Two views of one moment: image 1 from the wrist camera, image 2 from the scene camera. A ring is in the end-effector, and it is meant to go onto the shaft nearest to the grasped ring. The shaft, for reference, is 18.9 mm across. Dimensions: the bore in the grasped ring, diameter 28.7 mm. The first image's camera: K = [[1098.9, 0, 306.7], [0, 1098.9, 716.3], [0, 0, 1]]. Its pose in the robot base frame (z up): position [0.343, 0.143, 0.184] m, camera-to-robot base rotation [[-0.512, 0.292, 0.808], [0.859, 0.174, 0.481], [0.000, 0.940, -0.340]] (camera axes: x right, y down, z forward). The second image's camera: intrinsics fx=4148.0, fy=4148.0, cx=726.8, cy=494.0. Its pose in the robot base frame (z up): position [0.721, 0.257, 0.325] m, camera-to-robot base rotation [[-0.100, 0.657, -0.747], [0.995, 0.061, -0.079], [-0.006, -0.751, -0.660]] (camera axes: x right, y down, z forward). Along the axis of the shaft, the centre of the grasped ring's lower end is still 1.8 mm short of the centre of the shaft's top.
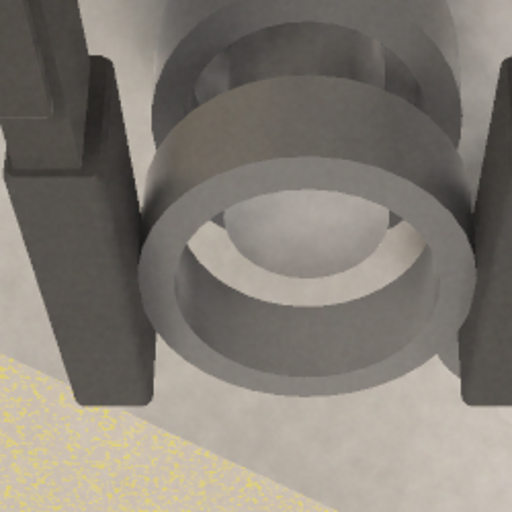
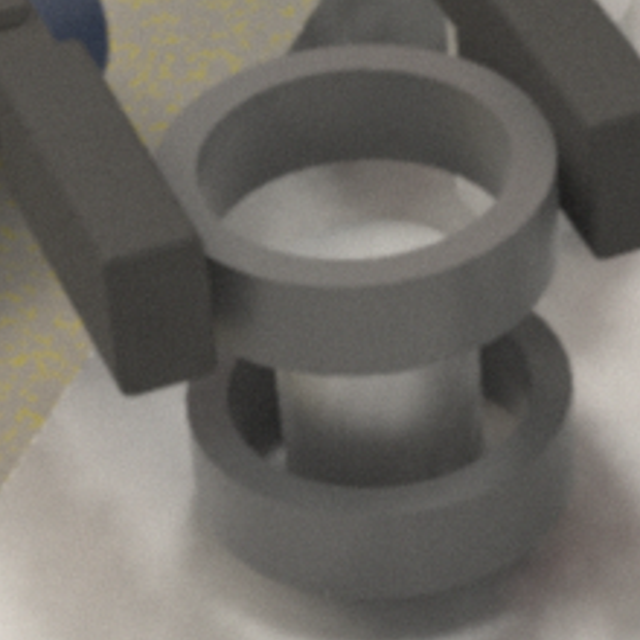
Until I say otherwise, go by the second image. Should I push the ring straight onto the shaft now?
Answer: Yes. It's lined up and straight, so guide it straight on.
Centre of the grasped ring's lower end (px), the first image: x=307, y=217
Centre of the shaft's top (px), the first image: x=306, y=219
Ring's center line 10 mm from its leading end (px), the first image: x=307, y=290
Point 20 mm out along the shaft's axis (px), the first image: x=306, y=365
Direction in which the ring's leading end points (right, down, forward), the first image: [0.00, -0.94, 0.34]
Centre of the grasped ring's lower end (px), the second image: x=362, y=253
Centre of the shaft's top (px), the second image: x=371, y=282
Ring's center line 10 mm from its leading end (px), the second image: x=354, y=165
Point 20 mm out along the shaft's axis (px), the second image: x=357, y=104
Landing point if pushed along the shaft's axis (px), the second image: x=363, y=269
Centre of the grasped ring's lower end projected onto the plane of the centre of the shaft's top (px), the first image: x=307, y=204
